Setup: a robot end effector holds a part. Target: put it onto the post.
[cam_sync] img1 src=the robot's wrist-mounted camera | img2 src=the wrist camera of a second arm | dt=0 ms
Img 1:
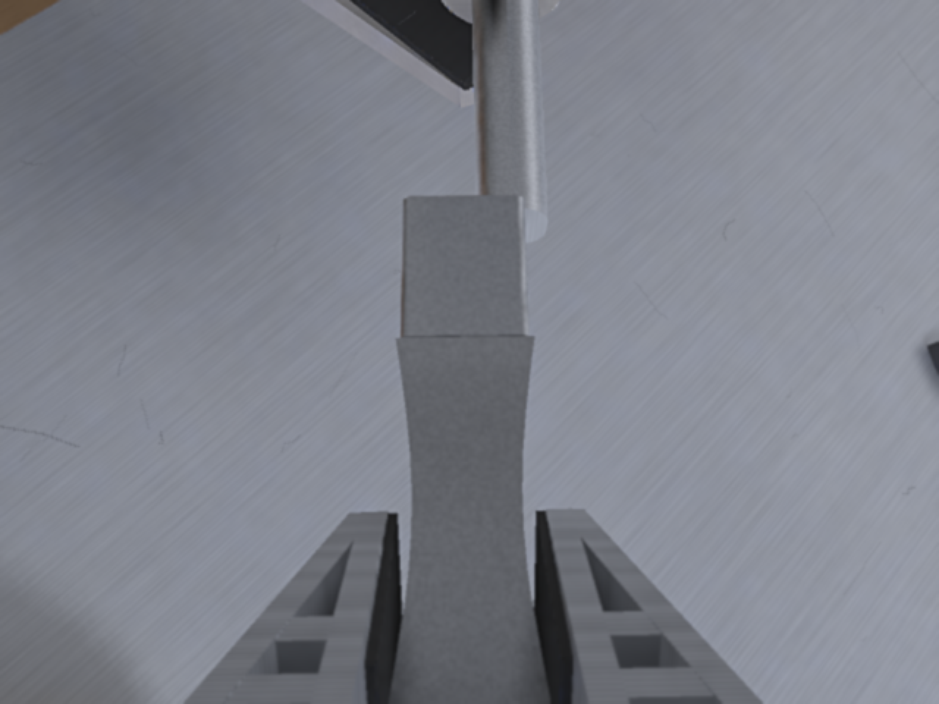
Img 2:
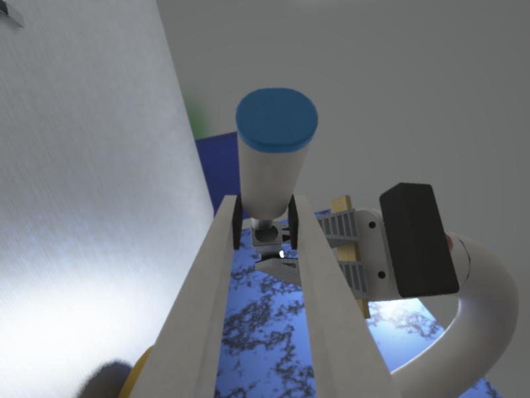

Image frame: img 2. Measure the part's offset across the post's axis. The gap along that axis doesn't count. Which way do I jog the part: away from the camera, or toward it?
away
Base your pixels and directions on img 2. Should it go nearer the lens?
No
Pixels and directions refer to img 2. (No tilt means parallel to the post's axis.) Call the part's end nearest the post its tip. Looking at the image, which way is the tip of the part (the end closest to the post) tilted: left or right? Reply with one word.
left
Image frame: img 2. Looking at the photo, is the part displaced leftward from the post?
No
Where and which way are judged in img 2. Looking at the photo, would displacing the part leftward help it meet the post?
Yes
